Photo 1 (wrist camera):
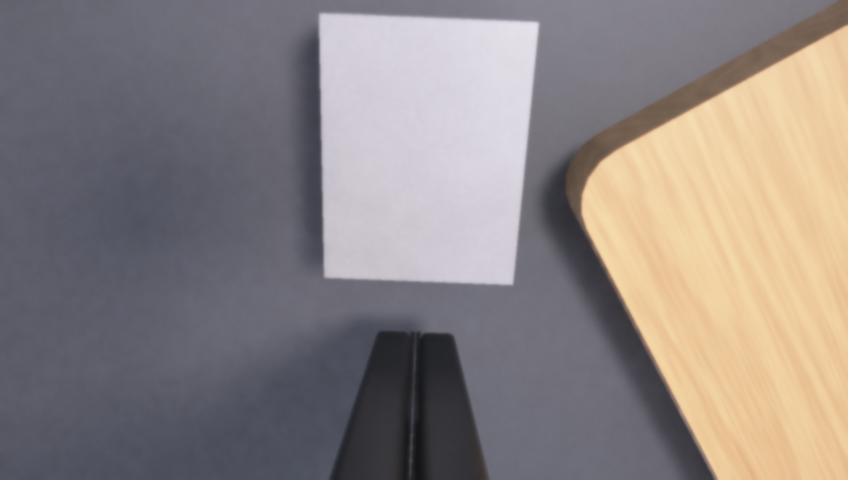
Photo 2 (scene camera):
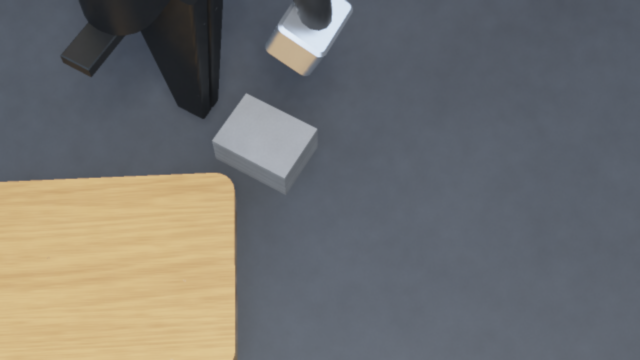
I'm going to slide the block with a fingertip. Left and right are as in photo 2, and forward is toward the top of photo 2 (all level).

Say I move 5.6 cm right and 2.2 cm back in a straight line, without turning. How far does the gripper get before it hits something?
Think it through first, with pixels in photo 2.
Path of the gripper's tip: (198, 104) to (302, 139)
Height above the table: 1.5 cm to 1.5 cm
After 1.2 cm, a finger hits the block at (225, 122).
Answer: About 1.2 cm
